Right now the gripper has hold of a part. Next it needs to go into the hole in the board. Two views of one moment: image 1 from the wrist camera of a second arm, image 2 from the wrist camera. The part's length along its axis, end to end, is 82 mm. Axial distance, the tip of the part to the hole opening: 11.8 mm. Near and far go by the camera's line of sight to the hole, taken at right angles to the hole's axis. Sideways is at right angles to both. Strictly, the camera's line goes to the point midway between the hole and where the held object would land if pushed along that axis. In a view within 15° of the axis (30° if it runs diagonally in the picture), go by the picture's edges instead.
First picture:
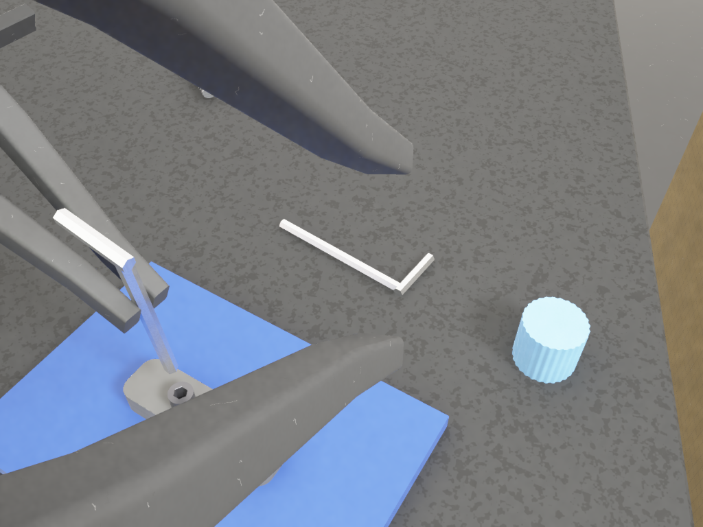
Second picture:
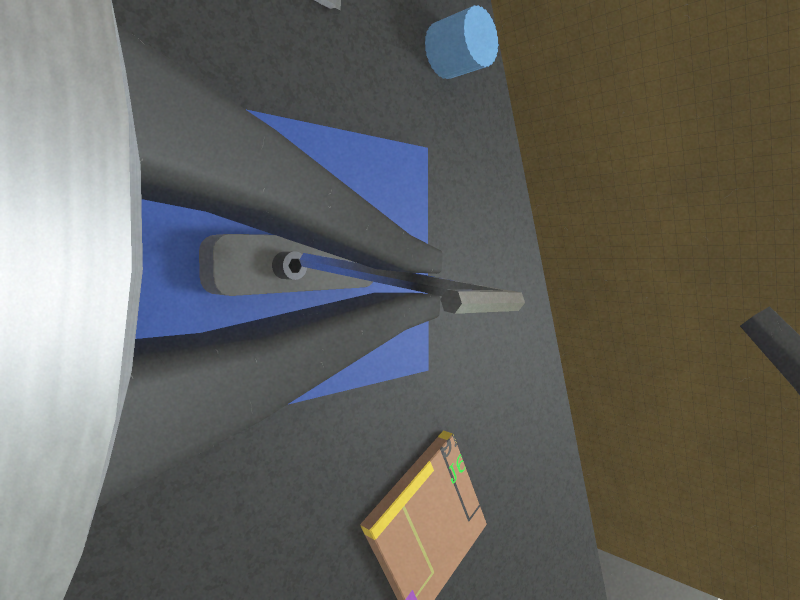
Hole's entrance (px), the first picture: (180, 392)
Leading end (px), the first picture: (171, 368)
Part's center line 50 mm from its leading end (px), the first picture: (143, 307)
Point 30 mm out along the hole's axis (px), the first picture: (166, 349)
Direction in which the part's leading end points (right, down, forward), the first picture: [-0.03, 0.54, 0.84]
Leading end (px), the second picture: (305, 259)
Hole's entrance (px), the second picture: (295, 265)
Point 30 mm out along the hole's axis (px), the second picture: (346, 266)
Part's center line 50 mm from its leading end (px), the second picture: (419, 282)
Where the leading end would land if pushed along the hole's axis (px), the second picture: (286, 259)
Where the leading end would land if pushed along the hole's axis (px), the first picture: (176, 384)
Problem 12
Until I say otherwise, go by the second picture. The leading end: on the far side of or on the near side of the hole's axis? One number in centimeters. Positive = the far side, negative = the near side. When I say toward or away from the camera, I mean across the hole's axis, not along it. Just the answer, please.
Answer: -0.38
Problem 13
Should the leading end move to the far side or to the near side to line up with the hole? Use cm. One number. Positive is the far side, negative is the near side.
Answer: 0.38
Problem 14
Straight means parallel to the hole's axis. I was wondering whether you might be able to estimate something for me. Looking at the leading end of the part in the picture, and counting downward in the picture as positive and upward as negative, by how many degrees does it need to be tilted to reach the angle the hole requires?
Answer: +7°
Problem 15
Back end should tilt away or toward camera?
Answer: toward
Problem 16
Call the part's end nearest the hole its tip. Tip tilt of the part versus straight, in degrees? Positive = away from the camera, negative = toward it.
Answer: -6°
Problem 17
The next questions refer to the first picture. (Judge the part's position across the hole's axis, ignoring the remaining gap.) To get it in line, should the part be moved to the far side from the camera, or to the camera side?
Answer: To the camera side, 4.4 mm.
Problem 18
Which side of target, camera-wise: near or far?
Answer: Far.
